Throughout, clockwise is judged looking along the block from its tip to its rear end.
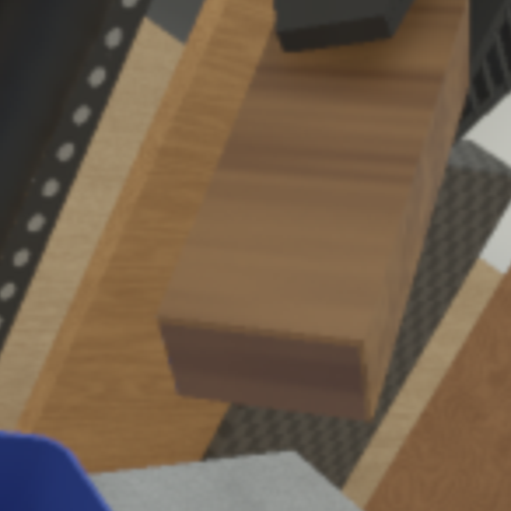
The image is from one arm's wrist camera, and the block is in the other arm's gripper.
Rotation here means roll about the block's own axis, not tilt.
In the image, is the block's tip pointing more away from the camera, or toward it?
Toward

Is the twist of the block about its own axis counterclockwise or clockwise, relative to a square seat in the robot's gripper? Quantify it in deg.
Clockwise, 12 degrees
